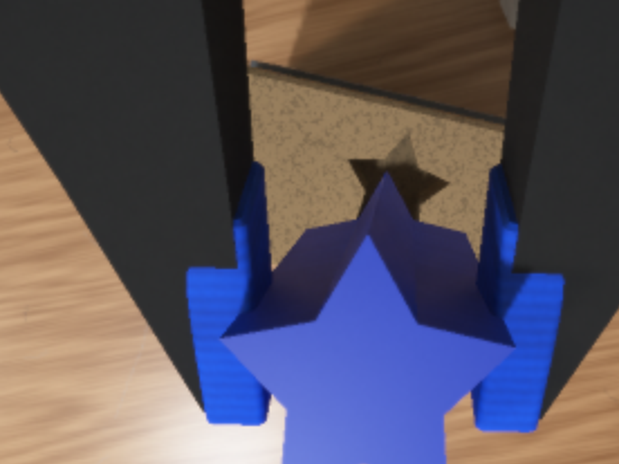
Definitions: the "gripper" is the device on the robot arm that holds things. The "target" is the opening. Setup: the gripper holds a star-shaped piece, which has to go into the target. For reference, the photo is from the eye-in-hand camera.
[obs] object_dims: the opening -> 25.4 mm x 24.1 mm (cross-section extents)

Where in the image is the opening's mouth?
(395, 188)
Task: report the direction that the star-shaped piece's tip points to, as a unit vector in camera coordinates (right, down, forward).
[0.08, -0.37, 0.93]
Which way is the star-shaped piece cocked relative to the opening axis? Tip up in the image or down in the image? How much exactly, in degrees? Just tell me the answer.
Down, 1°
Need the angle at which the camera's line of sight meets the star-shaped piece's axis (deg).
11°
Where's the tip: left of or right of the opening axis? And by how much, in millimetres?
Left, 2 mm
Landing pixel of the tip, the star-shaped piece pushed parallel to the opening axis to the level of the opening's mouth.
(385, 197)
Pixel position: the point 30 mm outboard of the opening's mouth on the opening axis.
(397, 206)
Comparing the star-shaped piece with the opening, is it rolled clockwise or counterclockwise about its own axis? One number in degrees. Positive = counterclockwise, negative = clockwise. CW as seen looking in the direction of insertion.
12
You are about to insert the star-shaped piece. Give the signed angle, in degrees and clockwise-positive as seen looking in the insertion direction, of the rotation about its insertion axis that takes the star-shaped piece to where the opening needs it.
+12°
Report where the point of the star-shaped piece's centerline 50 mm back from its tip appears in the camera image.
(370, 352)
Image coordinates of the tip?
(384, 256)
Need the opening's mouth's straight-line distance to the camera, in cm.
19.2 cm
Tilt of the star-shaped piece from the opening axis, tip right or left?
Right
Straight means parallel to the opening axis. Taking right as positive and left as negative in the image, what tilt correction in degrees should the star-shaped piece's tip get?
-2°
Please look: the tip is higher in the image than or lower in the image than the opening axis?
Lower
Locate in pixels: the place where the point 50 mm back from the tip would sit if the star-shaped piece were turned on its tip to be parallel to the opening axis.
(384, 361)
